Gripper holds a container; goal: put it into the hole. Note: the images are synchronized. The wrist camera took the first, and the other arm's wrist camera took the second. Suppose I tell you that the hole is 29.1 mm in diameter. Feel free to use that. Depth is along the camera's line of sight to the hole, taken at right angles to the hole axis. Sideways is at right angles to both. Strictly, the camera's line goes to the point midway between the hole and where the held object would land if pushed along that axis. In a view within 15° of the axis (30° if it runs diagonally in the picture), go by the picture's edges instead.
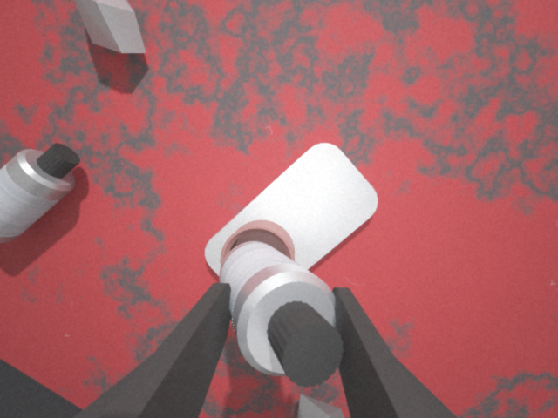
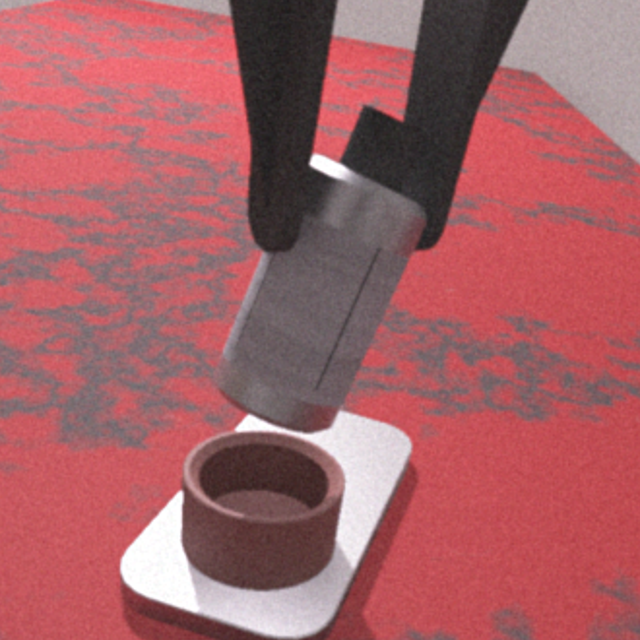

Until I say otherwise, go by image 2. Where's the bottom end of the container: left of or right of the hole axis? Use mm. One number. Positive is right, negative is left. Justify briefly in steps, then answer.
Leading end at (270, 407), hole at (265, 471)
Gap along the axis ≈ 16.1 mm
Pushed straight in, it lands at (264, 470)
Its miss has a component of 1.3 px left
Scale that way ≈ 4.55 px/mm
Offset = 1.3 / 4.55 = 0.3 mm
=> -0.3
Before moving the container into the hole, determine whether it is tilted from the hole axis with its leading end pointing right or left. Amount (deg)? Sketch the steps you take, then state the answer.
Leading end at (270, 407)
50 mm back along its center line: (368, 182)
If it were straight, that would be at (295, 168)
The difference has a component of 76.7 px right
At about 5.35 px/mm, that's 76.7 / 5.35 = 14.3 mm
Its back end leans asin(14.3 / 50) = 17° that way, so its leading end points left
=> left, 17 deg
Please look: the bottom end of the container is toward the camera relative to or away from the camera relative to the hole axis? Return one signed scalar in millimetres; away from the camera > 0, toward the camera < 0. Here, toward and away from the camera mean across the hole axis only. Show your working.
Image 2: leading end at (270, 407), hole at (265, 471)
Image 1: leading end at (251, 272), hole at (257, 262)
Let g be the gap along the axis, d the offset away from image 2's camera, and s the offset to the right in image 2
s ≈ -0.3 mm
In image 2 it looks 13.6 mm out along the axis: 0.82 g + 0.57 d = 13.6
In image 1 it looks 4.7 mm out along the axis: 0.32 g - 0.94 d + 0.06 s = 4.7
Solving: g = 16.2 mm, d = 0.5 mm
=> 0.5
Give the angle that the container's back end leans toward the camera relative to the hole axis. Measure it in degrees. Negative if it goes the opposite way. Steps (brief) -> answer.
If it were straight, the container would be seen about 60° from end-on
It's seen about 74° from end-on
Its back end leans 74 - 60 = 14° away from the camera, so its leading end points toward the camera
=> -14
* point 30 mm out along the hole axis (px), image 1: (245, 286)
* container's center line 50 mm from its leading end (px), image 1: (292, 326)
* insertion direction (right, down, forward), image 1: [0.06, -0.13, 0.99]
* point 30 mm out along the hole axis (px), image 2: (278, 350)
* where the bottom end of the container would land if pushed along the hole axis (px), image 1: (257, 261)
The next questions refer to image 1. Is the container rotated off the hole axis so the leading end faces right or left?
left
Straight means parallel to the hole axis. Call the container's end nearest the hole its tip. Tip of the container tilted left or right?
Left
